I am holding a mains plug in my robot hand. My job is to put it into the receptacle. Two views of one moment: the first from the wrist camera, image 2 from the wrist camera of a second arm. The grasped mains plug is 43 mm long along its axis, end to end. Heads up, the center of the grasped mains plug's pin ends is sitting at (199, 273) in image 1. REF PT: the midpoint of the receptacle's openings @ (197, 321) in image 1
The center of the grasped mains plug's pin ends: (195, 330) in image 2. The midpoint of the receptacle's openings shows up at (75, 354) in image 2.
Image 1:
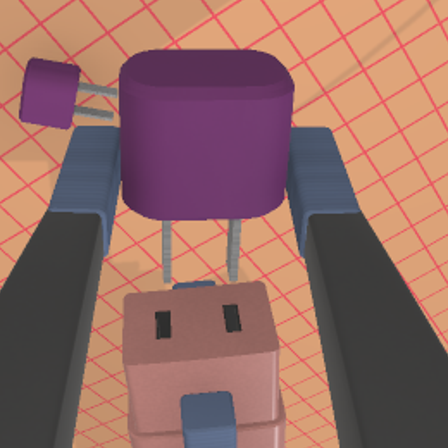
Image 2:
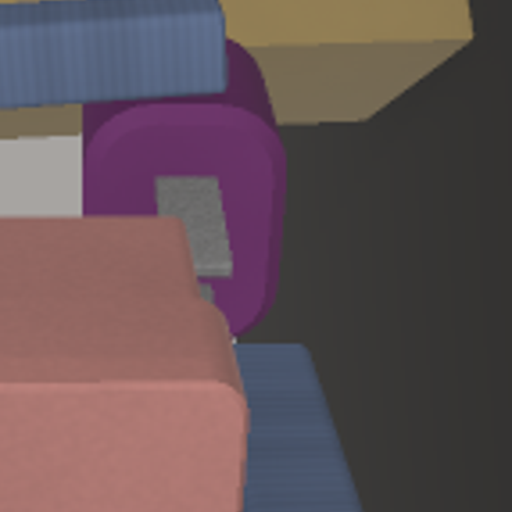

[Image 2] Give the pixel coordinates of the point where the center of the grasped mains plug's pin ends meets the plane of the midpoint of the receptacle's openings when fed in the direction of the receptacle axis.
(197, 341)
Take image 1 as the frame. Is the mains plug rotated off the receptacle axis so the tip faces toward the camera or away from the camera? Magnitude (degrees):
Toward, 1°
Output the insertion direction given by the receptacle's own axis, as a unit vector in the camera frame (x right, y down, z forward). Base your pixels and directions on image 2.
[0.01, 0.41, -0.91]
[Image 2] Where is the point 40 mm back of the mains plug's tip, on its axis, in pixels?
(173, 150)
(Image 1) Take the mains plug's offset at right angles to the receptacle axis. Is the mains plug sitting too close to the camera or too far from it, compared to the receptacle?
Too far
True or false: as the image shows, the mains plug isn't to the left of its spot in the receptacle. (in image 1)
True
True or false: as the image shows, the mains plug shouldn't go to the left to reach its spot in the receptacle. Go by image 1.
False
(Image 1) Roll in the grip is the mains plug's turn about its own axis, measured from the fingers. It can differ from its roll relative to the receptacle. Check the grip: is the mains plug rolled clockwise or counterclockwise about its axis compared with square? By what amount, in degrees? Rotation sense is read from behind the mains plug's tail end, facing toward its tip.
Counterclockwise, 4°
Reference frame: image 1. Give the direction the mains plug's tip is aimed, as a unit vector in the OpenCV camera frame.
[-0.01, 0.93, 0.37]
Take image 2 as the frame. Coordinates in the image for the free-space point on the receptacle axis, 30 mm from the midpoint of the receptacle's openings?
(71, 229)
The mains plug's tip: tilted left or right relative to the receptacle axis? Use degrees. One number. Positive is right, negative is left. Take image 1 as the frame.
-5
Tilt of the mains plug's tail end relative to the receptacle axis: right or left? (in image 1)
Right
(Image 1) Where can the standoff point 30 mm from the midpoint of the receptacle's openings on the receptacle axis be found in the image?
(185, 185)
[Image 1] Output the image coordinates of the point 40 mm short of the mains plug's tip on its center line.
(205, 83)
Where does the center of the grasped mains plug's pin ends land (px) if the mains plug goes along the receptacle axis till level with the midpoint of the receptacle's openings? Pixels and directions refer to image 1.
(199, 282)
